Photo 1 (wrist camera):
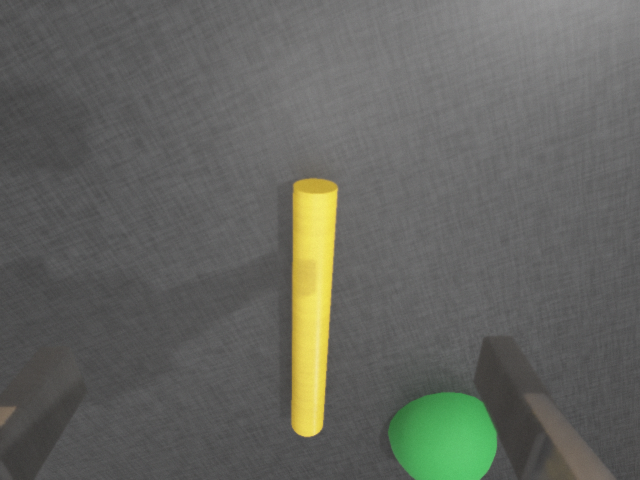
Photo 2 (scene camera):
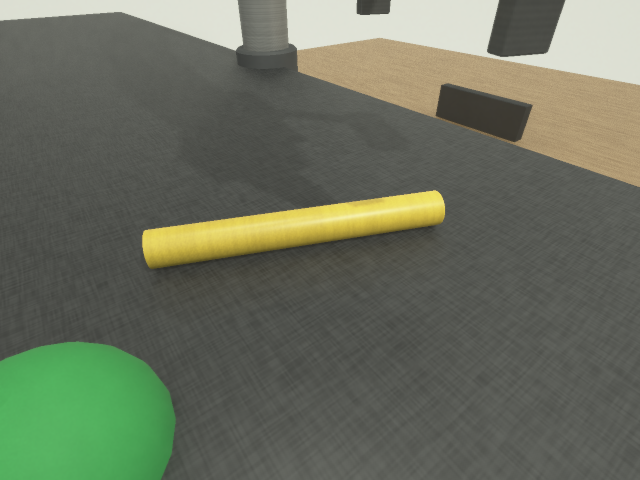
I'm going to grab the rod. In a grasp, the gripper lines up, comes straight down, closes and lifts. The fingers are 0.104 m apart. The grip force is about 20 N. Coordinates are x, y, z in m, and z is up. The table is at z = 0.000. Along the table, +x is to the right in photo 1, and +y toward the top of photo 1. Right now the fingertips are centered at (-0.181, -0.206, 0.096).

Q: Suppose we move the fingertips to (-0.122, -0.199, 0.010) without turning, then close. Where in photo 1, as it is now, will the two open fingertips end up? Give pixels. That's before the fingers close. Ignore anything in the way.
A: (309, 210) and (542, 205)

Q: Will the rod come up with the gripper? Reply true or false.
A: false

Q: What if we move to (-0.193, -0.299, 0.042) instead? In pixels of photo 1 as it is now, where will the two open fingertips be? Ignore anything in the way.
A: (164, 426) and (378, 420)

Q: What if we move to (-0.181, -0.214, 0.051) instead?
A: (149, 294) and (429, 288)
